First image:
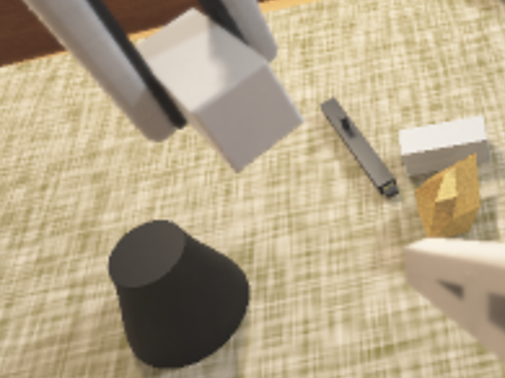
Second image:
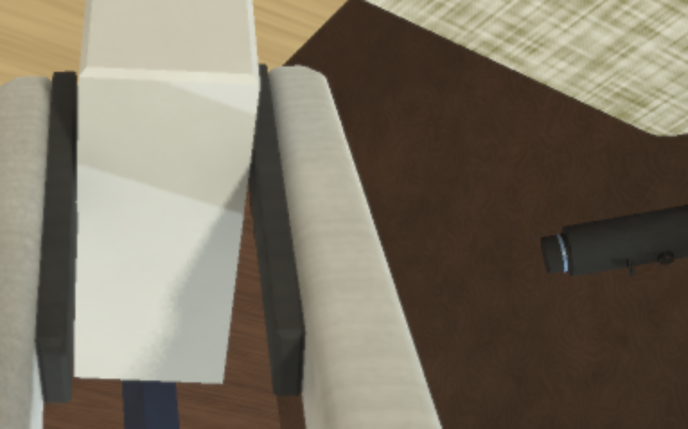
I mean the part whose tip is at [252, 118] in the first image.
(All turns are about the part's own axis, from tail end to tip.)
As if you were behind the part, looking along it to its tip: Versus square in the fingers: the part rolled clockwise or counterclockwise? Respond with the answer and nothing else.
Clockwise
